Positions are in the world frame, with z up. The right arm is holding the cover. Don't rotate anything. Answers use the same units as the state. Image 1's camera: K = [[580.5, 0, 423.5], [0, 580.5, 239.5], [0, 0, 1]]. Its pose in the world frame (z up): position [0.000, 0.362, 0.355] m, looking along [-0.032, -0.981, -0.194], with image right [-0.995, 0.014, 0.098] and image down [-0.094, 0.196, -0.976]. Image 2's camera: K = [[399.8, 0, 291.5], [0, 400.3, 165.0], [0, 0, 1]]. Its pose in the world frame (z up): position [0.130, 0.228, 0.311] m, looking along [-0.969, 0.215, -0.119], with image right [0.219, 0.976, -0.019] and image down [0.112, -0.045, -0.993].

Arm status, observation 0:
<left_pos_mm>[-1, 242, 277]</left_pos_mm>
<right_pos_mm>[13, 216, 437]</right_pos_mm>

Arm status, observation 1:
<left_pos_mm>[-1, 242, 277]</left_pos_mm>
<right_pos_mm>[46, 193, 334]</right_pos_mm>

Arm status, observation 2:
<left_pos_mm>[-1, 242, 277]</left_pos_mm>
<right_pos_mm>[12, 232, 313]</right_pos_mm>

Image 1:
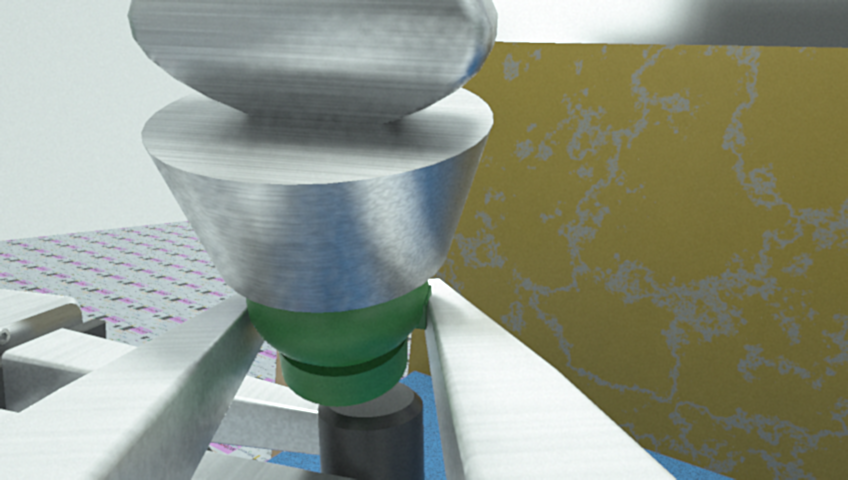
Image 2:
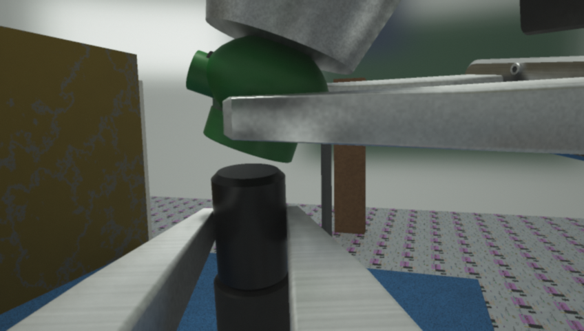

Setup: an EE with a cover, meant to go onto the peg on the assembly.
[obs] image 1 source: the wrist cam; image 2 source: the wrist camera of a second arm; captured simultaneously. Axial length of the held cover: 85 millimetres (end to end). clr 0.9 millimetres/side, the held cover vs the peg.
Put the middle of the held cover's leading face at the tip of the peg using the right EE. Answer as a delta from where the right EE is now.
[-6, 0, -8]
